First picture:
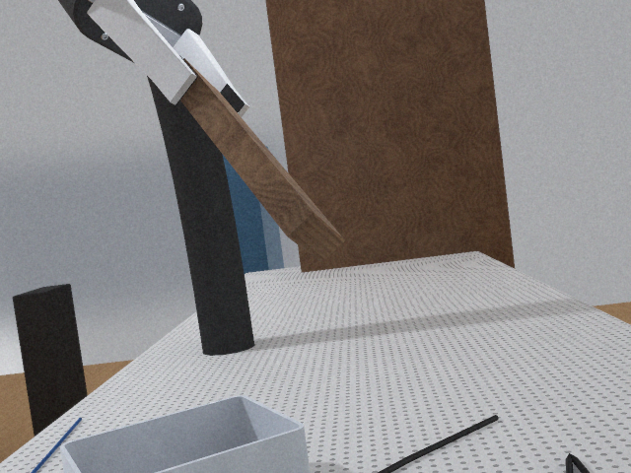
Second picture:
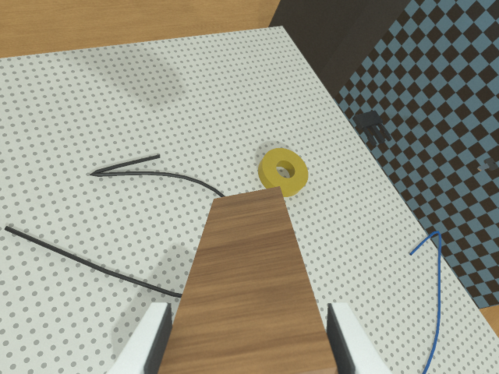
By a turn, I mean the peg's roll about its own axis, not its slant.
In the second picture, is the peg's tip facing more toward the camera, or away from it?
away

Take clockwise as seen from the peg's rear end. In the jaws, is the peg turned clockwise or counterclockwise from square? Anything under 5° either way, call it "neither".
counterclockwise

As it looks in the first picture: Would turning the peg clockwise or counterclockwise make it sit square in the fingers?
counterclockwise

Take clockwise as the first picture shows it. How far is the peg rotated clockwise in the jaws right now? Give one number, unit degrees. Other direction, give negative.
+11.1
